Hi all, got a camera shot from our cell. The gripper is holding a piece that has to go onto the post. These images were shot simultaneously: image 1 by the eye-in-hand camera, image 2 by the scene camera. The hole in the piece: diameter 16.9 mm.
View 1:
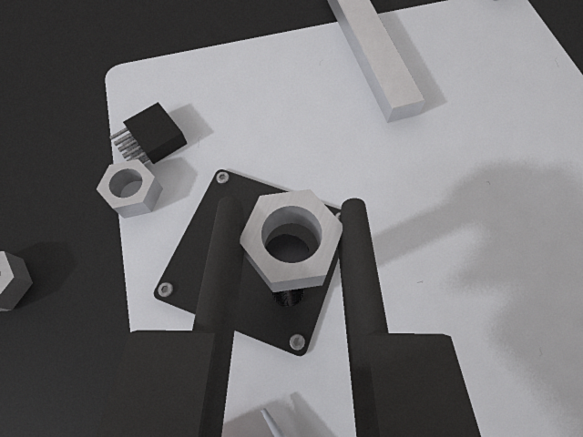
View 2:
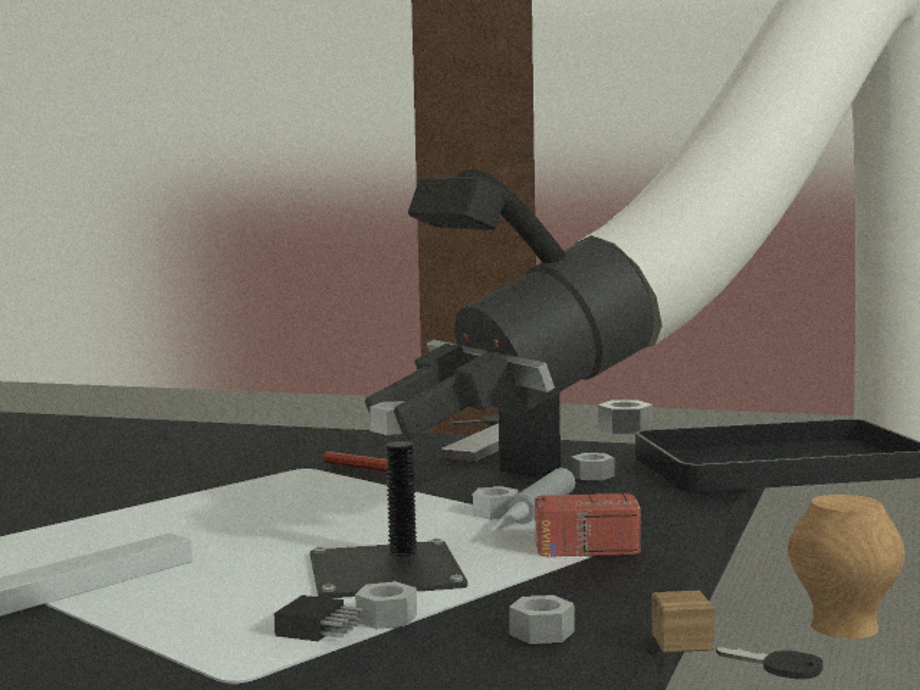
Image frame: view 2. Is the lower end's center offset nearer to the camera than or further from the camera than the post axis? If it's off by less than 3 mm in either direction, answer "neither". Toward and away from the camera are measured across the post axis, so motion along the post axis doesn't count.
neither

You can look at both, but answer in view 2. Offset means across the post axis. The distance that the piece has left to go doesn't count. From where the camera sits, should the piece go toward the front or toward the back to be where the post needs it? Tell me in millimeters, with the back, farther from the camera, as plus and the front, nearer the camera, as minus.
-1.3 mm
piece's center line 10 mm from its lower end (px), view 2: (397, 411)
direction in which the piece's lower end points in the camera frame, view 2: [0.02, 0.99, 0.13]
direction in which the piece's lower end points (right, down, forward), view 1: [0.00, 0.38, 0.93]
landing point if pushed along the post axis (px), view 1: (291, 255)
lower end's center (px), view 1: (291, 248)
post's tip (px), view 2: (399, 443)
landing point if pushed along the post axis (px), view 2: (398, 443)
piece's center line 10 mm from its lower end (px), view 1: (291, 237)
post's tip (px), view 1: (286, 255)
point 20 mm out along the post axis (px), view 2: (398, 407)
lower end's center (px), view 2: (398, 429)
